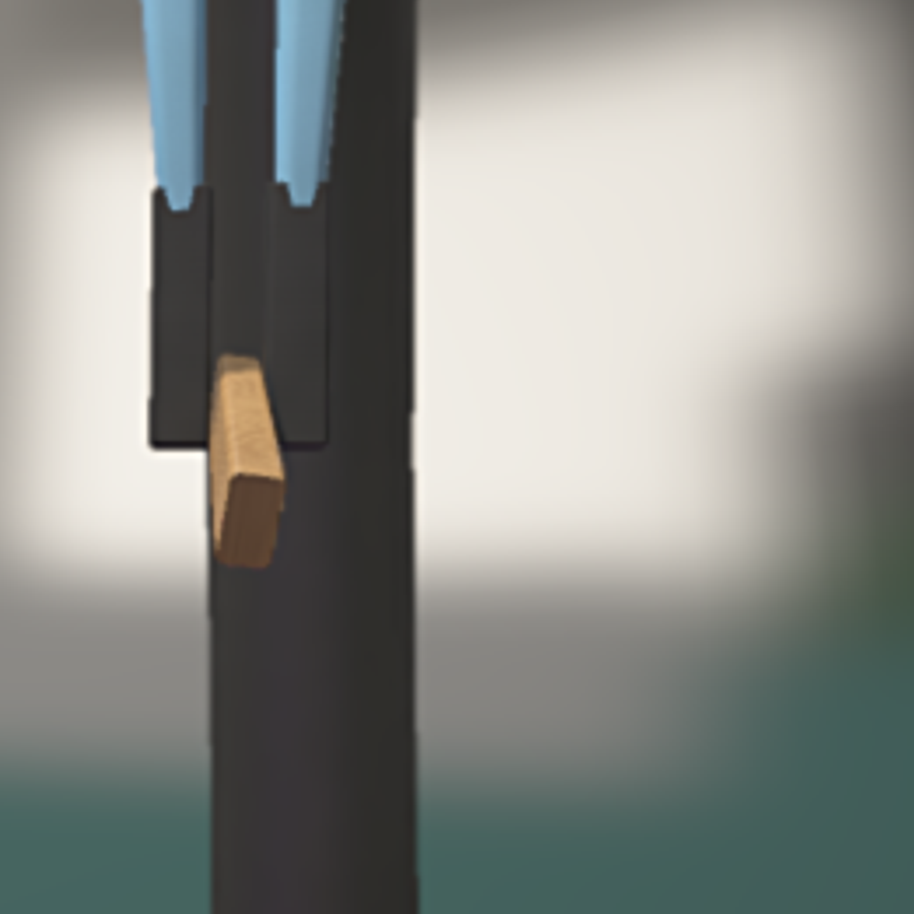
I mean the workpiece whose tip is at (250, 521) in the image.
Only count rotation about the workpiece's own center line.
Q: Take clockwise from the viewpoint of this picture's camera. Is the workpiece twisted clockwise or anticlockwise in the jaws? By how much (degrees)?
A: 7.9° clockwise

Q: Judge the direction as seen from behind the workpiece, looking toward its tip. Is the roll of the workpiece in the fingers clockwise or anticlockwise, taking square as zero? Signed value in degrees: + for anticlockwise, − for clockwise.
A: +7.9
